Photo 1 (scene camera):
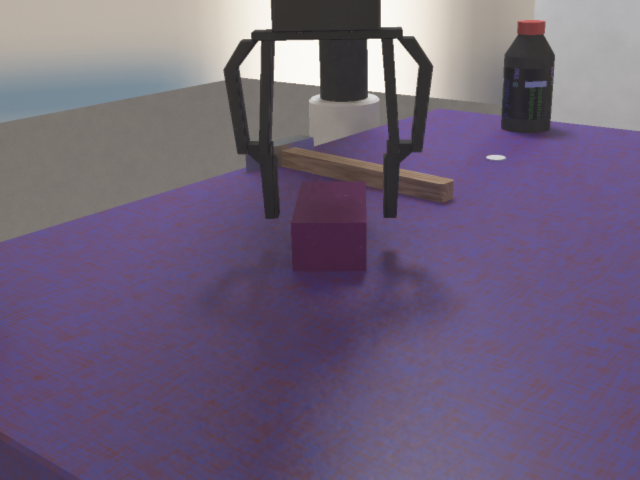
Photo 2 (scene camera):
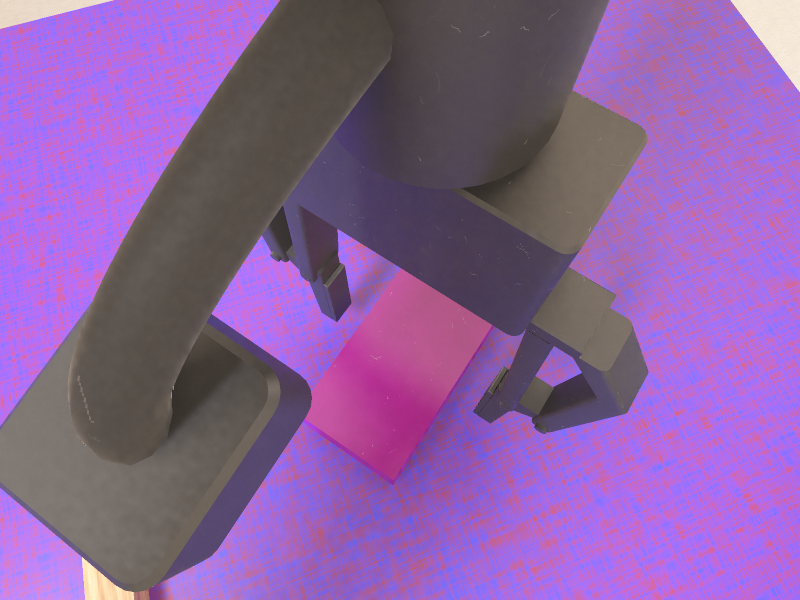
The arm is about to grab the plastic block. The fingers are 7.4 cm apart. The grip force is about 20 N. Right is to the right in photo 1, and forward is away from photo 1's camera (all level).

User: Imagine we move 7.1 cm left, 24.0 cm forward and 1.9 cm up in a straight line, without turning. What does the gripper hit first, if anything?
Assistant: The plastic block
